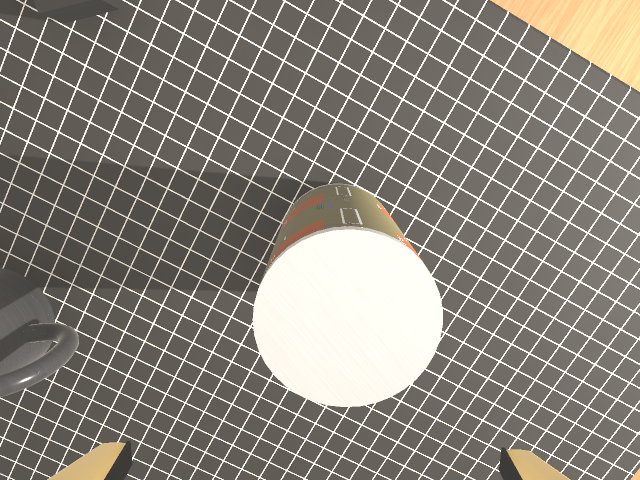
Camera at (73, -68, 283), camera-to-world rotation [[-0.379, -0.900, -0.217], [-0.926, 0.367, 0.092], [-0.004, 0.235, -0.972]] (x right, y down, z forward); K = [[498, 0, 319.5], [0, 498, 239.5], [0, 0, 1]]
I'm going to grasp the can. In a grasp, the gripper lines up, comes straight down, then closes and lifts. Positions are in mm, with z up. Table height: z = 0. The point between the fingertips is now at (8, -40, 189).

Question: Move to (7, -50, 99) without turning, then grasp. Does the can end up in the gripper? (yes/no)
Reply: yes

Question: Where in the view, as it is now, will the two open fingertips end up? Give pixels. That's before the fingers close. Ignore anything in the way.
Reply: (240, 297) and (445, 300)

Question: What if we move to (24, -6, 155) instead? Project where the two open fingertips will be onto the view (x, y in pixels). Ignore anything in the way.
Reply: (42, 369) and (325, 374)
